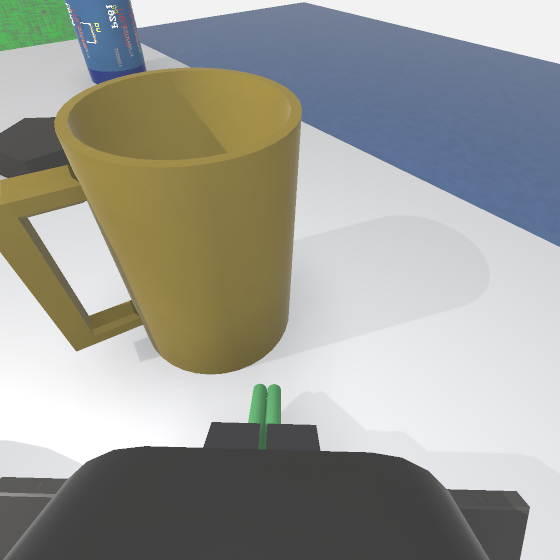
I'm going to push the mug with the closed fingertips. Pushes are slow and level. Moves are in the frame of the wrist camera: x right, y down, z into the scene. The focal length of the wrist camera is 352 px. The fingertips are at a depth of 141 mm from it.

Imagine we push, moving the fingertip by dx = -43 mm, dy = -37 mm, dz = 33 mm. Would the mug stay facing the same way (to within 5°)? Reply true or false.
false

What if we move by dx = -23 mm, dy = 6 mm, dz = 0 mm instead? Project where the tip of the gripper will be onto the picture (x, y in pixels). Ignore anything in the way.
(209, 426)

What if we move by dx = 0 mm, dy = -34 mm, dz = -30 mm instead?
(263, 338)
